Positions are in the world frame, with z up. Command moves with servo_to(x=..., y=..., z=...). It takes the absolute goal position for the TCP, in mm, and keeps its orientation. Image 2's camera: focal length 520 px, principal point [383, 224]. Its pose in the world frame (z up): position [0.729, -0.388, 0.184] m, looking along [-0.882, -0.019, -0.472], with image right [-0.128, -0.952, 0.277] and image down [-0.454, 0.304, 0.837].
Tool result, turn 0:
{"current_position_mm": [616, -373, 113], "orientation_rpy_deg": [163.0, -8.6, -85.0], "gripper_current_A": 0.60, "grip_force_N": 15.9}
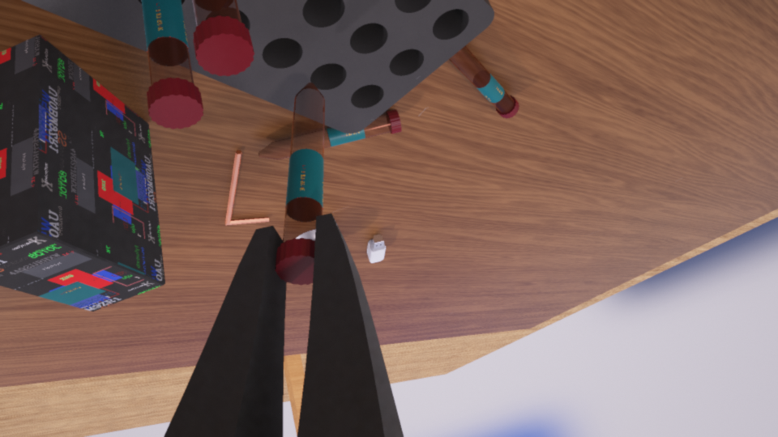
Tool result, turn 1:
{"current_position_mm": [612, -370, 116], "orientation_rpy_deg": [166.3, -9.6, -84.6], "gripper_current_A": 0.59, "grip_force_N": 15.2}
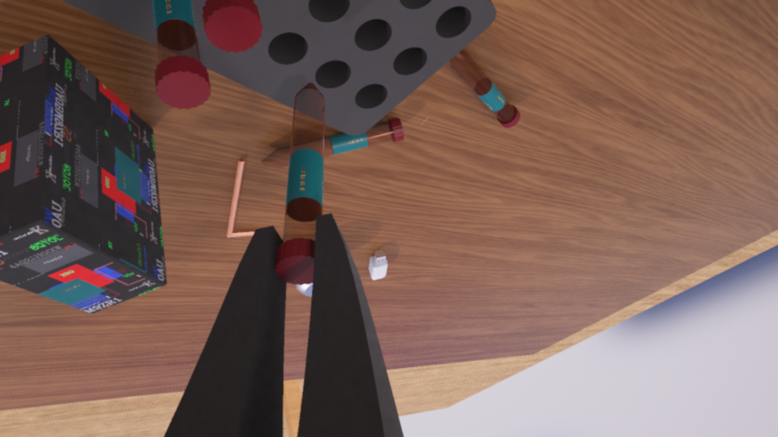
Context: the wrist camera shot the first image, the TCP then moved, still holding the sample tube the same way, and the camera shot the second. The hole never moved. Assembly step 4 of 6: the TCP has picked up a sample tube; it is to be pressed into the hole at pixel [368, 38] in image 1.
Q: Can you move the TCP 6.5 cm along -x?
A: servo_to(x=547, y=-370, z=116)
